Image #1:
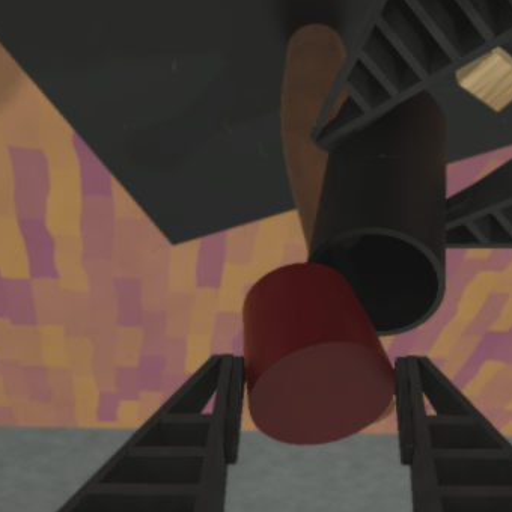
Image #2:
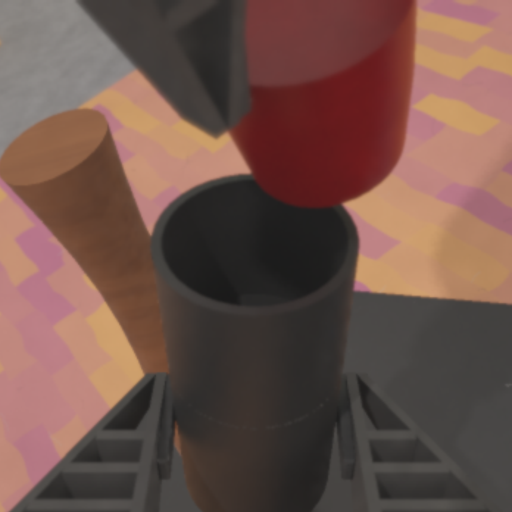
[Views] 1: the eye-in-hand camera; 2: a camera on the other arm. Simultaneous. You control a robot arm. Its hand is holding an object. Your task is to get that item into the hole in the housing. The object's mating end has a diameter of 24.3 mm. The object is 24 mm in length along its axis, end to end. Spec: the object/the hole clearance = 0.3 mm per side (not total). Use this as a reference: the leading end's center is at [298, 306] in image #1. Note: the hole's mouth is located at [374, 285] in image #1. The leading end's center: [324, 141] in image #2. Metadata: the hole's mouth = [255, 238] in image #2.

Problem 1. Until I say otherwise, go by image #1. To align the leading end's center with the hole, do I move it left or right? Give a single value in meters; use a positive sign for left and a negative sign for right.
-0.014
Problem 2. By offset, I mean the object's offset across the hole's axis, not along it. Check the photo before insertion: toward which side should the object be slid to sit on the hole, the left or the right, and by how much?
The right, 14 mm
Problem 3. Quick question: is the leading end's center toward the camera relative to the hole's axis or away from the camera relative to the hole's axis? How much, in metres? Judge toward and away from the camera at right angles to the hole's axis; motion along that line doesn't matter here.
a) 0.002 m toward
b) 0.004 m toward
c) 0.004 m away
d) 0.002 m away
d
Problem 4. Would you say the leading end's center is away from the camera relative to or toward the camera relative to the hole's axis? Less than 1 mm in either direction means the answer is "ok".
Away
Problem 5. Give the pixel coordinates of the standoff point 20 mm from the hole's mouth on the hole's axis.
[366, 357]
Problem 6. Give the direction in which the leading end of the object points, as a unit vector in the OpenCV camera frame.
[-0.21, -0.70, 0.68]
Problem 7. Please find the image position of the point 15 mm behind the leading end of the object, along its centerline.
[313, 361]
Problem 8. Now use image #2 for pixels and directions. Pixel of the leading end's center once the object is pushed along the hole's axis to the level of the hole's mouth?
[321, 187]
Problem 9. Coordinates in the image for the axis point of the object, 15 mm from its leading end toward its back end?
[307, 54]
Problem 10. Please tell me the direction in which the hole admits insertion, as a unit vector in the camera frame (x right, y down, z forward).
[0.00, 0.62, 0.78]
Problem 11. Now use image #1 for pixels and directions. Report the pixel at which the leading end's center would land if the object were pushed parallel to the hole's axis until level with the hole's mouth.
[303, 280]
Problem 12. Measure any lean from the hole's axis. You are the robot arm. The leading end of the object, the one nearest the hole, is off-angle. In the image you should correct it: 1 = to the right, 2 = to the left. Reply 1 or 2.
1
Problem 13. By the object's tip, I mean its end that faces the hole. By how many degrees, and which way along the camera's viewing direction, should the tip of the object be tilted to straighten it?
2° toward the camera
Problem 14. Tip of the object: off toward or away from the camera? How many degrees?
Away, 2°
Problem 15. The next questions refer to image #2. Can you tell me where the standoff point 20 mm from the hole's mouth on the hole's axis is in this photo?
[254, 104]
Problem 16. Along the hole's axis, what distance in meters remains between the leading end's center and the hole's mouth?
0.008 m
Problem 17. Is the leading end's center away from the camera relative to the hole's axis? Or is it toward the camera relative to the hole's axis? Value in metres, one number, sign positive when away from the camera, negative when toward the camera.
+0.011
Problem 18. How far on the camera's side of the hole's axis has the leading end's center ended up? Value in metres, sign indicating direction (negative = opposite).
-0.011
